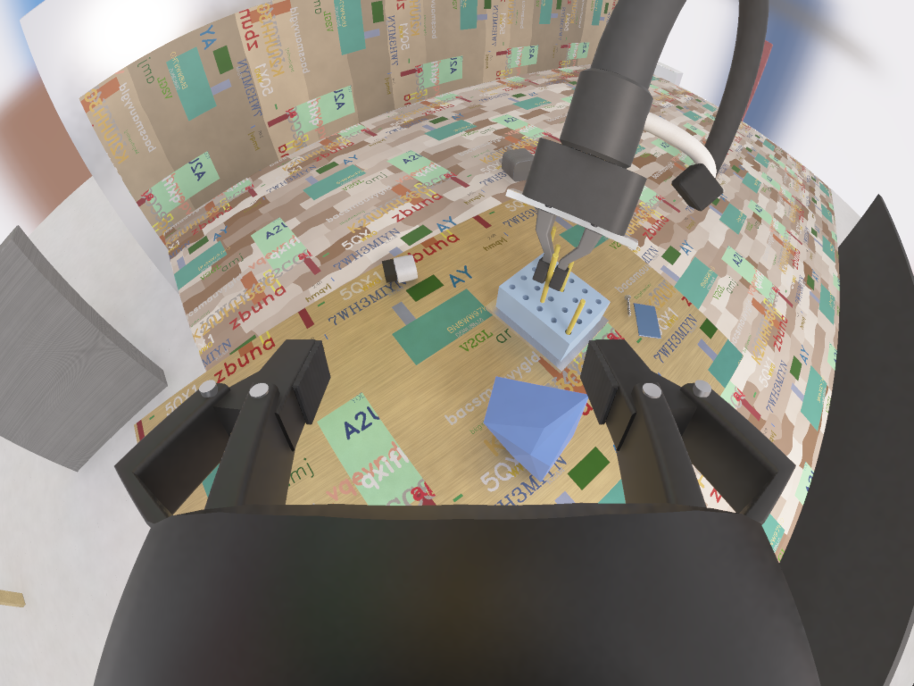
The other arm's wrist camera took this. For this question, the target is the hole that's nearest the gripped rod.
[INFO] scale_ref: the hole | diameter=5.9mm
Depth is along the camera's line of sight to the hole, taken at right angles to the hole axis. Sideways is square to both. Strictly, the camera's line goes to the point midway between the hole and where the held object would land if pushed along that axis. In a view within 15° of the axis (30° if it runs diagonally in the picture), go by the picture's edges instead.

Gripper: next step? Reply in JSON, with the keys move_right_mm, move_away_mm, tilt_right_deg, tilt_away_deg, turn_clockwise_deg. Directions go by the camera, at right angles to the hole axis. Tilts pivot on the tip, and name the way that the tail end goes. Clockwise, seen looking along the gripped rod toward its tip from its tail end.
{"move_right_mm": -0.1, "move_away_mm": -0.7, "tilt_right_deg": 1, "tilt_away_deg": 7, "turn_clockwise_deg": 0}
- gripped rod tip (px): (542, 301)
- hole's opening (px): (539, 308)
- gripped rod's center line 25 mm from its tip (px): (547, 284)
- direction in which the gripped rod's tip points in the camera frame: [0.06, 0.43, 0.90]
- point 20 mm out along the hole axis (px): (544, 294)
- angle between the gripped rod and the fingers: 35°
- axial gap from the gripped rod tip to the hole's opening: 10 mm
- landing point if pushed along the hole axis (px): (539, 308)
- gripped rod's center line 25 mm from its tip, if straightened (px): (548, 281)
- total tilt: 7°
